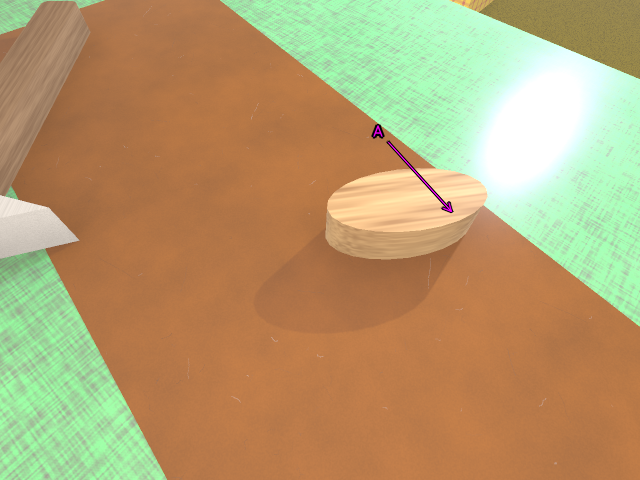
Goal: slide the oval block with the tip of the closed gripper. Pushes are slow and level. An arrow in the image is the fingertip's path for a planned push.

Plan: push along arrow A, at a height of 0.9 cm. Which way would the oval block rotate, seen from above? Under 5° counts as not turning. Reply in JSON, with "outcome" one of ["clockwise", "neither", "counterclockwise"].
{"outcome": "clockwise"}

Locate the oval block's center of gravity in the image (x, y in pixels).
(403, 213)
